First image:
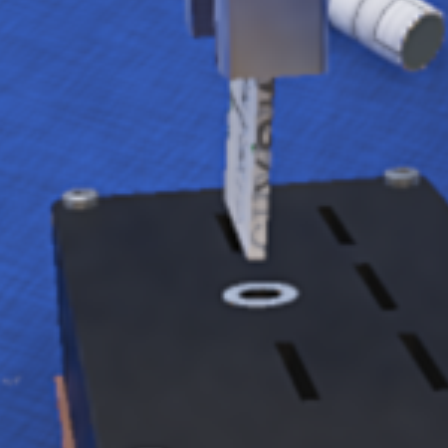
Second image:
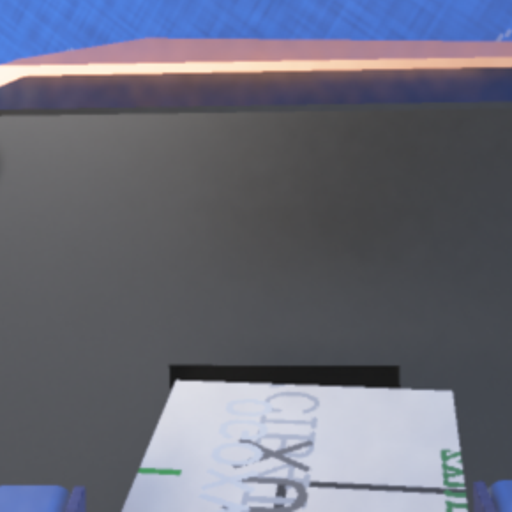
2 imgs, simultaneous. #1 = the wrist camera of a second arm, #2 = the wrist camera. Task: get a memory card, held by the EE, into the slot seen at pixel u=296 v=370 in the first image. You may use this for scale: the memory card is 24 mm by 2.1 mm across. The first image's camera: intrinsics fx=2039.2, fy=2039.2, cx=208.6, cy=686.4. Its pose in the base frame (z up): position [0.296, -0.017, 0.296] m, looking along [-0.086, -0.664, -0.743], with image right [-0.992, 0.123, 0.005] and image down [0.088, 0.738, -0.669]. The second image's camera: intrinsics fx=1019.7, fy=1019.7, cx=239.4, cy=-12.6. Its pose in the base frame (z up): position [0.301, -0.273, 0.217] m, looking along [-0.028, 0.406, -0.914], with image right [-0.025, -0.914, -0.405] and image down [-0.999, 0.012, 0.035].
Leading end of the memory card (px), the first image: (243, 228)
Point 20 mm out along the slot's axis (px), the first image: (293, 225)
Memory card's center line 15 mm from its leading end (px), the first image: (249, 116)
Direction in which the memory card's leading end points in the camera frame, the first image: [-0.04, 0.85, 0.53]
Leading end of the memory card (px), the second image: (312, 396)
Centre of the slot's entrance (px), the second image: (283, 377)
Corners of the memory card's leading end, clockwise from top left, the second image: (176, 379), (452, 390), (452, 413), (177, 402)
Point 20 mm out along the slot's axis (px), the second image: (278, 471)
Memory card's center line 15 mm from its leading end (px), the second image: (297, 499)
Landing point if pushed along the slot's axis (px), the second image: (311, 318)
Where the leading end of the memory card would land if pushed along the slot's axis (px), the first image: (247, 366)

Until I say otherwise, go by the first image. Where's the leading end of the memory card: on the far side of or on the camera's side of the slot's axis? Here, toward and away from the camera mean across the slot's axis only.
Far side

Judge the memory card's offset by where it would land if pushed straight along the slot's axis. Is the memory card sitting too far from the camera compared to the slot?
Yes

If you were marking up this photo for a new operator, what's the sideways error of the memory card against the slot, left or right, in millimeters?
Left, 6.7 mm

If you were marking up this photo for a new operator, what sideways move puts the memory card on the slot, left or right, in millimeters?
Right, 6.7 mm

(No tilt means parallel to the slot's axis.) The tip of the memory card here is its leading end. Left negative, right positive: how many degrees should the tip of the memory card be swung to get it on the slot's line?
5°

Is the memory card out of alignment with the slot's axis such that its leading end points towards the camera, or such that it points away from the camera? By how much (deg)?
Away, 4°

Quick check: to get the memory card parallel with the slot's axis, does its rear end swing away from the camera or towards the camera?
Away

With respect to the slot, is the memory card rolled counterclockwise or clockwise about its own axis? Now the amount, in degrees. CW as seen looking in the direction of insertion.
0°
